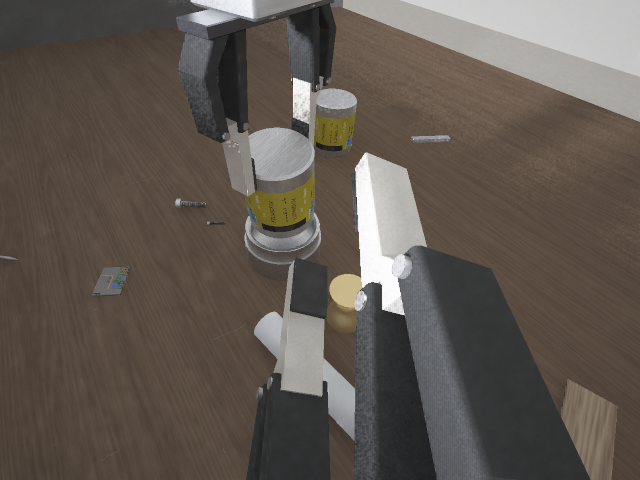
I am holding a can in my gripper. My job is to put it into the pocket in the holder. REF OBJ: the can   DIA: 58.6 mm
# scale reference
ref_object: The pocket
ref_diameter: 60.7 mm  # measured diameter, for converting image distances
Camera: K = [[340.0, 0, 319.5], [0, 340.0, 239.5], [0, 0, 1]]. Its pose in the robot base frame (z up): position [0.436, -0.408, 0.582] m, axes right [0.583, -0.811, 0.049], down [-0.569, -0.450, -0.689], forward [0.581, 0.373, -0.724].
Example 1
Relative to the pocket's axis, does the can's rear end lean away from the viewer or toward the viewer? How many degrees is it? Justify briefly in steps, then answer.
Bottom at (282, 213)
50 mm back along its center line: (277, 173)
If it were straight, that would be at (280, 167)
The difference has a component of 5.2 px toward the viewer
At about 0.73 px/mm, that's 5.2 / 0.73 = 7.1 mm
Its rear end leans asin(7.1 / 50) = 8° that way, so its bottom points away from the viewer
Final answer: toward, 8°
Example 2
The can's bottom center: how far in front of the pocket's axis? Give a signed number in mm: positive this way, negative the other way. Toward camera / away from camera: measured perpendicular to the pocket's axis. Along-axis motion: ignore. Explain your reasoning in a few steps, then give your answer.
Bottom at (282, 213), pocket at (282, 223)
Gap along the axis ≈ 14.5 mm
Pushed straight in, it lands at (282, 225)
Its miss has a component of 1.1 px toward the viewer
Scale that way ≈ 0.73 px/mm
Offset = 1.1 / 0.73 = 1.5 mm
Final answer: 1.5
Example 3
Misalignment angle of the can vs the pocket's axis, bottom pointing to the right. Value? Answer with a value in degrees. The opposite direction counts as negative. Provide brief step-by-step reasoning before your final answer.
Bottom at (282, 213)
50 mm back along its center line: (277, 173)
If it were straight, that would be at (280, 167)
The difference has a component of 2.8 px to the left
At about 1.26 px/mm, that's 2.8 / 1.26 = 2.2 mm
Its rear end leans asin(2.2 / 50) = 3° that way, so its bottom points to the right
Final answer: 3
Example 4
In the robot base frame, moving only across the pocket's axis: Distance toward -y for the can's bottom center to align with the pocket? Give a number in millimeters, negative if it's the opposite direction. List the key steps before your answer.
Move to the right ≈ 0.1 mm, along [0.66, -0.75, 0.00]
Move away from the viewer ≈ 1.5 mm, along [0.75, 0.66, 0.00]
y: 0.1 × -0.75 + 1.5 × 0.66 = 0.9 mm
Final answer: -0.9
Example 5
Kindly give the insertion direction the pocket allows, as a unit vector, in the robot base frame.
[0.00, 0.00, -1.00]
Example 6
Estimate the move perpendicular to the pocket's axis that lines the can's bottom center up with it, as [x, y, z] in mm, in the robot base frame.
[1.2, 0.9, 0.0]
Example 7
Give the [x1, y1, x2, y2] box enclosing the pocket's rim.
[250, 203, 314, 247]
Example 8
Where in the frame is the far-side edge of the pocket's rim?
(281, 203)
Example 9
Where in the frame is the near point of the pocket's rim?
(283, 247)
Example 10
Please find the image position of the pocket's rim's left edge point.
(250, 225)
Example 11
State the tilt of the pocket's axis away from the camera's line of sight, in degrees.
46°
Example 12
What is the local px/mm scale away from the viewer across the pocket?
0.7
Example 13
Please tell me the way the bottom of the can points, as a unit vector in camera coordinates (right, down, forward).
[-0.02, 0.58, 0.82]
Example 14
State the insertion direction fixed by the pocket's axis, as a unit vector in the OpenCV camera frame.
[-0.05, 0.69, 0.72]
